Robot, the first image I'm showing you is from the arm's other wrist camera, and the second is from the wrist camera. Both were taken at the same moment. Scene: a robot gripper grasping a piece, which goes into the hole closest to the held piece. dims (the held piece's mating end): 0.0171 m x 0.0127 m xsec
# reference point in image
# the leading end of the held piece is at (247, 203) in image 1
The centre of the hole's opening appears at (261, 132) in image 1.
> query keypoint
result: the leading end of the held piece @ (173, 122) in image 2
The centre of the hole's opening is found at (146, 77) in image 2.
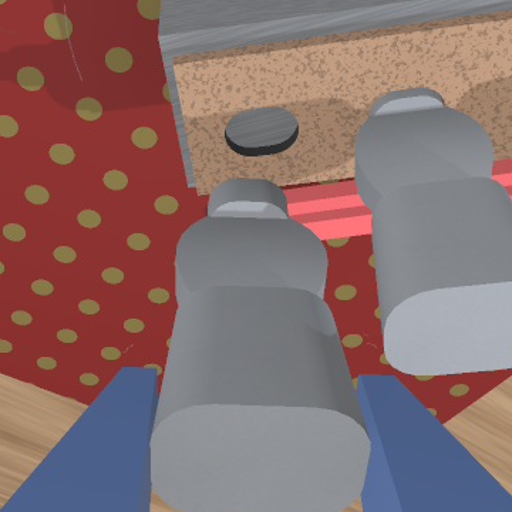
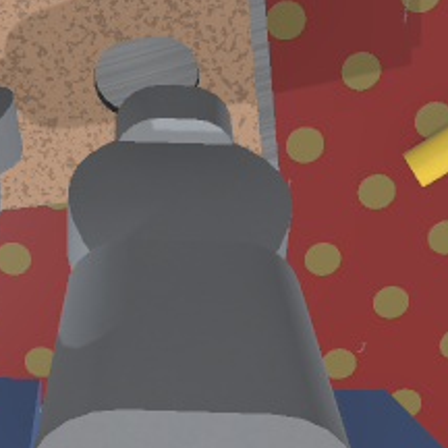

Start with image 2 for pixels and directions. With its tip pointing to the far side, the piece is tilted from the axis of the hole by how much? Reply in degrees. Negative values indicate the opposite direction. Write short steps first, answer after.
If it were straight, the piece would be seen about 18° from end-on
It's seen about 28° from end-on
Its back end leans 28 - 18 = 10° to the far side, so its tip points to the near side
So: -10
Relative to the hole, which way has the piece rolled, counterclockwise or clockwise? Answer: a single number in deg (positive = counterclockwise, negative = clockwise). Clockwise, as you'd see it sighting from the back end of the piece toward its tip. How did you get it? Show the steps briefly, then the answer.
Across its tip, its midline runs from (118, 120) to (227, 124)
Matched to the hole, that would run from (119, 129) to (227, 116)
So it's rolled about 10° clockwise
So: -10
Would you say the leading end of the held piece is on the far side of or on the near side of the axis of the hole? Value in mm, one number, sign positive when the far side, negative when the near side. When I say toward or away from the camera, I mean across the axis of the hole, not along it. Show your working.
Image 2: tip at (173, 122), hole at (146, 77)
Image 1: tip at (247, 203), hole at (261, 132)
Let g be the gap along the axis, d the offset away from image 2's camera, and s the offset to the right in image 2
s ≈ 4.3 mm
In image 2 it looks 6.4 mm out along the axis: 0.27 g + 0.96 d - 0.04 s = 6.4
In image 1 it looks 14.7 mm out along the axis: 0.55 g - 0.83 d - 0.09 s = 14.7
Solving: g = 26.5 mm, d = -0.6 mm
So: -0.6
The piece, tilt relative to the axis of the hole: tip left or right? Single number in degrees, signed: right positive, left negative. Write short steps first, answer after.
Tip at (173, 122)
50 mm back along its center line: (182, 328)
If it were straight, that would be at (175, 262)
The difference has a component of 8.6 px right
At about 8.93 px/mm, that's 8.6 / 8.93 = 1.0 mm
Its back end leans asin(1.0 / 50) = 1° that way, so its tip points left
So: -1
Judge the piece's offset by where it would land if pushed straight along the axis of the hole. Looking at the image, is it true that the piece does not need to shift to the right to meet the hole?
Yes
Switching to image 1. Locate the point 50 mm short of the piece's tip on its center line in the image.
(253, 345)
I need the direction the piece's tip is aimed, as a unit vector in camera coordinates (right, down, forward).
[0.03, -0.59, 0.81]
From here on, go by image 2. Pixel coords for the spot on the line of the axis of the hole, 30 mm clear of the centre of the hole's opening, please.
(143, 133)
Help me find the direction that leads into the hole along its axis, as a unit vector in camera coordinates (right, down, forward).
[0.05, -0.44, 0.90]
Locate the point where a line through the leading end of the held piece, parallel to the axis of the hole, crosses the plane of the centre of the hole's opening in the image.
(172, 74)
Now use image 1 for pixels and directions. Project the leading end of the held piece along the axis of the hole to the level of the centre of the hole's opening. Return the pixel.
(243, 134)
